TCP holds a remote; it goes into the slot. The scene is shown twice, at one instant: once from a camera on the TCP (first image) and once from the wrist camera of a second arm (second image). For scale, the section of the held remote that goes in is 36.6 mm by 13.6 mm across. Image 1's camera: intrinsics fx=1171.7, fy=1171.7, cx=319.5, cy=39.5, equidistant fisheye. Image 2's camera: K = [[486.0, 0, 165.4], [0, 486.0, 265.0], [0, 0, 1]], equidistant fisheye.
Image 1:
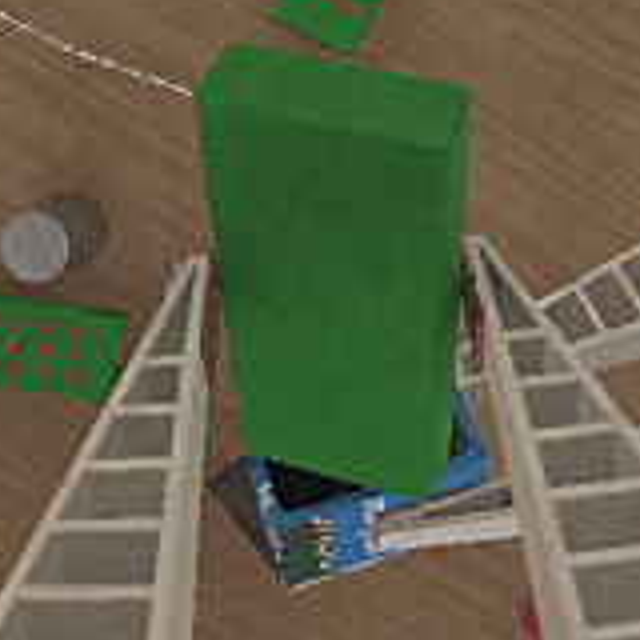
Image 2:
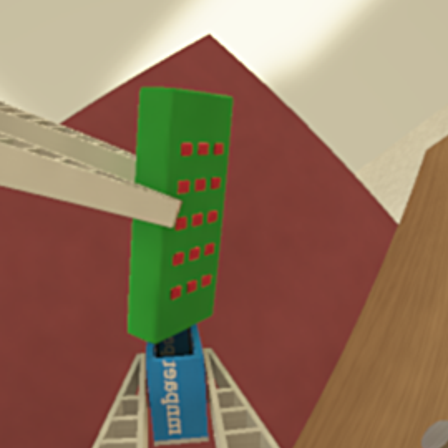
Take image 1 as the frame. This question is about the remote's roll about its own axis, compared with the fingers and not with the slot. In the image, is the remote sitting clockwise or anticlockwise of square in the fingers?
clockwise
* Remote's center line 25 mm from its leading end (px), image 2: (177, 260)
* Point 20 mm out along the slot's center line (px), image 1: (363, 401)
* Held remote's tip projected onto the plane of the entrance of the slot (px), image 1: (346, 457)
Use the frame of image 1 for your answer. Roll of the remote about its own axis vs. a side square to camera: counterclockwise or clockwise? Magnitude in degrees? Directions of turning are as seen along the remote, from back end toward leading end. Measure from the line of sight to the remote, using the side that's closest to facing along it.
22° clockwise
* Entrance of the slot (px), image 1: (365, 451)
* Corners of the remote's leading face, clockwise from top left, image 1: (269, 401), (447, 449), (427, 502), (244, 449)
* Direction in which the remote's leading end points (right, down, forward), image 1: [0.04, 0.82, 0.57]
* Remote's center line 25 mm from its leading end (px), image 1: (342, 366)
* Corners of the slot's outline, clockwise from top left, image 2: (153, 319), (189, 316), (196, 355), (152, 358)
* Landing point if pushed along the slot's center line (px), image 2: (172, 331)
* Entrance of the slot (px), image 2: (172, 335)
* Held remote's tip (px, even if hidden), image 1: (345, 450)
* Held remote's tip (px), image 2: (172, 324)
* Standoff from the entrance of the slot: 3 mm
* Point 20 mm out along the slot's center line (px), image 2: (168, 283)
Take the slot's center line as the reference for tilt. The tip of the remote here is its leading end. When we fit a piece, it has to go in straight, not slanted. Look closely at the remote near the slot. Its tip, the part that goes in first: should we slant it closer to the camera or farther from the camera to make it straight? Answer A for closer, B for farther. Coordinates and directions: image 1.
B
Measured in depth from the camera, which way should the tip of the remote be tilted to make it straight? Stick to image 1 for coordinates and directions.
Away from the camera
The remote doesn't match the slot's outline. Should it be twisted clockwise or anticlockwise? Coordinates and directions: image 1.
anticlockwise
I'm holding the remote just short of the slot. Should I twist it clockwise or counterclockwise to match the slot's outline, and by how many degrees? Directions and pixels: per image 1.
Counterclockwise, 40 degrees.
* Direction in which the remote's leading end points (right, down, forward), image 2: [-0.07, 0.95, 0.31]
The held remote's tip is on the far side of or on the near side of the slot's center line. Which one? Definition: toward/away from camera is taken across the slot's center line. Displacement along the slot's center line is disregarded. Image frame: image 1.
Near side
